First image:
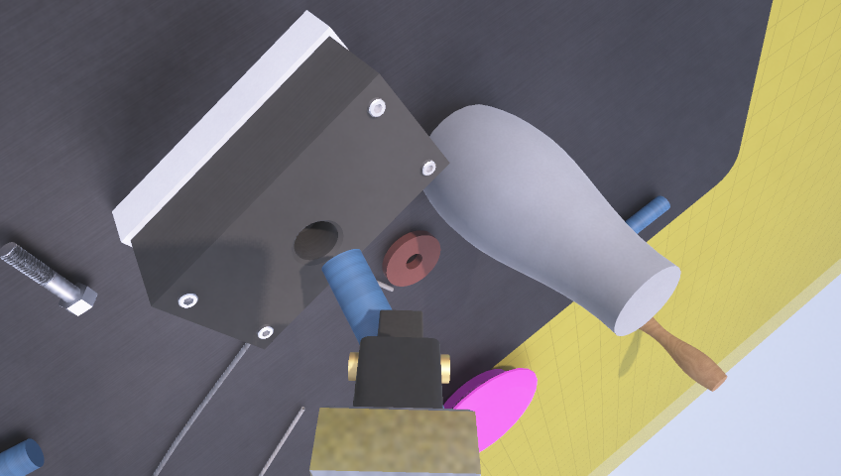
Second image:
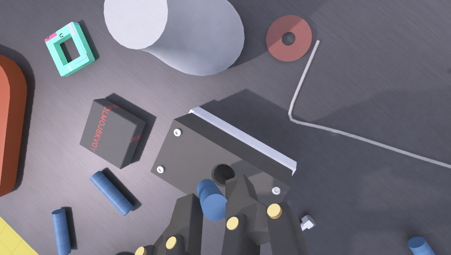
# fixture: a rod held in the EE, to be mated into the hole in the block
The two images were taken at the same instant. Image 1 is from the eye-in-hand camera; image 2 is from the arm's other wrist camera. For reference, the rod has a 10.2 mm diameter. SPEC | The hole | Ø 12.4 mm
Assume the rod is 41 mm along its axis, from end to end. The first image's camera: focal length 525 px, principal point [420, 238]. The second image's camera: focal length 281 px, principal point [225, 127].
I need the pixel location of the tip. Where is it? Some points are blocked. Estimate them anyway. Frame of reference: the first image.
[341, 260]

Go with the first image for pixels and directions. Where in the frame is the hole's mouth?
[318, 243]

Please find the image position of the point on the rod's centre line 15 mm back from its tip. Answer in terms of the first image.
[370, 315]

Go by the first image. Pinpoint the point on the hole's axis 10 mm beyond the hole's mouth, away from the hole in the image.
[334, 266]

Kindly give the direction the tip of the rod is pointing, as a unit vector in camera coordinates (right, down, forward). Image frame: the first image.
[-0.48, -0.84, 0.25]

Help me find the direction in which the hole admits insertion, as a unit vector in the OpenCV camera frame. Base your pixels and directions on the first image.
[-0.53, -0.56, 0.63]

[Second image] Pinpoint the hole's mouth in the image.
[223, 175]

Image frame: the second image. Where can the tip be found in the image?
[206, 188]

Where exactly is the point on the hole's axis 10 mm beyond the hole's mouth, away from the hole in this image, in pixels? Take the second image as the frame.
[218, 181]

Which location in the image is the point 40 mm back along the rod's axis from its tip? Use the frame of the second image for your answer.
[215, 207]

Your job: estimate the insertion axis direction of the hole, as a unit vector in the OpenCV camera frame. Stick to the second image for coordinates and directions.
[0.26, -0.19, 0.94]

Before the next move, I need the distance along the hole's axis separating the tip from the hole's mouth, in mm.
14.5 mm

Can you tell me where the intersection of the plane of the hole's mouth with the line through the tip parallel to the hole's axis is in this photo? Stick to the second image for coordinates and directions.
[215, 178]

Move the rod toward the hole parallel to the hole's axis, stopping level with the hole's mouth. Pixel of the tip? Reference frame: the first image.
[316, 226]

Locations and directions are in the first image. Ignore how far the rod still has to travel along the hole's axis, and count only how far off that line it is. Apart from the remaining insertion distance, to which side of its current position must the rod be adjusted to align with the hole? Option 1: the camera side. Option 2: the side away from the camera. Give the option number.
2

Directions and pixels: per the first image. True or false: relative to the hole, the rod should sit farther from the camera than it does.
True

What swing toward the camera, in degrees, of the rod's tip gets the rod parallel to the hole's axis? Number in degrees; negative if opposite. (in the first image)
-26

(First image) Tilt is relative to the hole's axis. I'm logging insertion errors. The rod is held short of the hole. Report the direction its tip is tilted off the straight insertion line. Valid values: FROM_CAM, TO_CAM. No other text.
TO_CAM
